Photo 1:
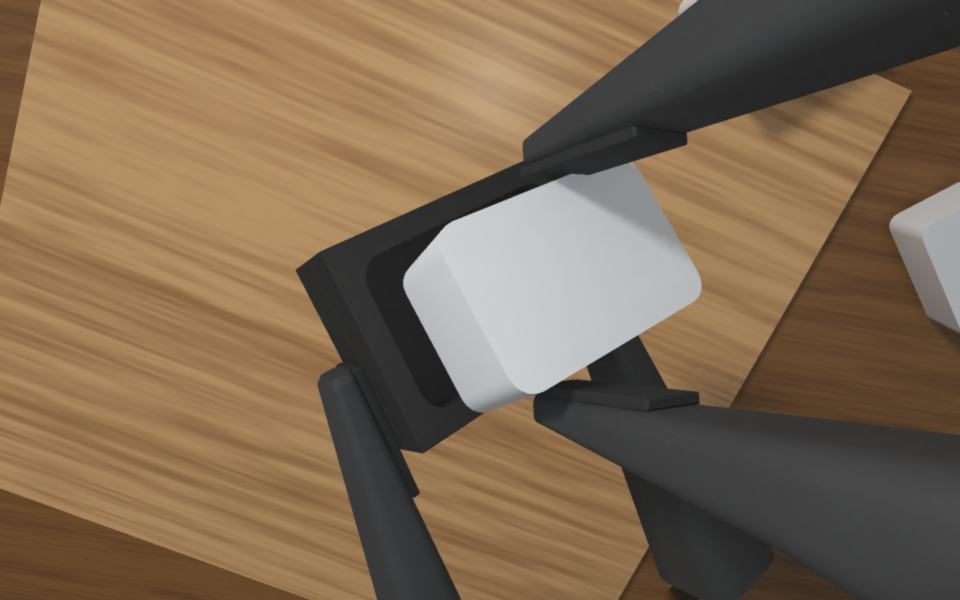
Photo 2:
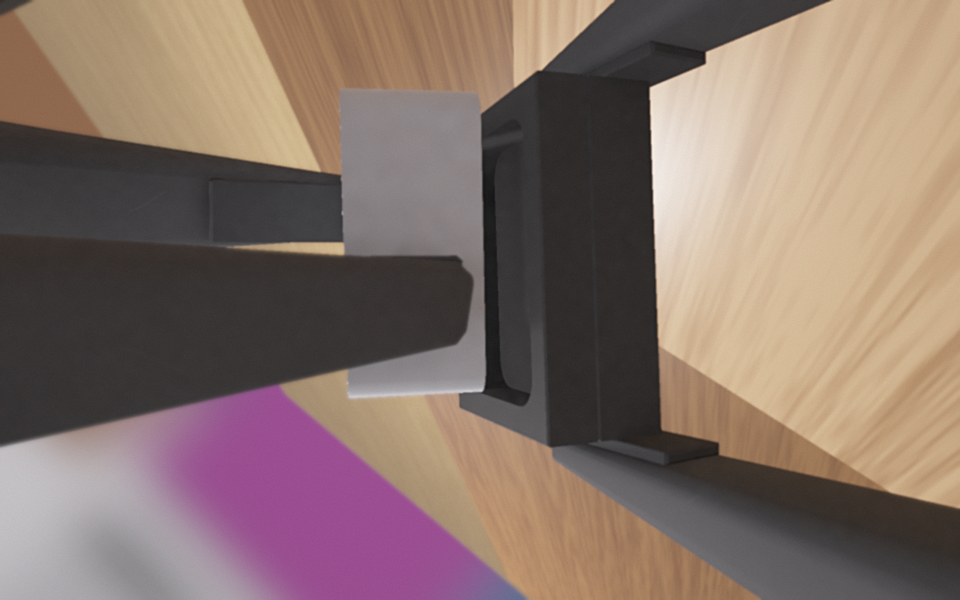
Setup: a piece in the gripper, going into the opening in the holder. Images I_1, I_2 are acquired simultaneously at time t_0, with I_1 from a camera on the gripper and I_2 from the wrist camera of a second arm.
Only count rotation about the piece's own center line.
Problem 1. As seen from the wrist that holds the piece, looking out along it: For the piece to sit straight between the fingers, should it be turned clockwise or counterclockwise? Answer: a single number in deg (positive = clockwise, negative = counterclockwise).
22
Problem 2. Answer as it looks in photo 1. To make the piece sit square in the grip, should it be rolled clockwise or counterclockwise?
Clockwise
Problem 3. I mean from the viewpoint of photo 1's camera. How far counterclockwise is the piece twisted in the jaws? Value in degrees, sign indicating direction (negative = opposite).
22
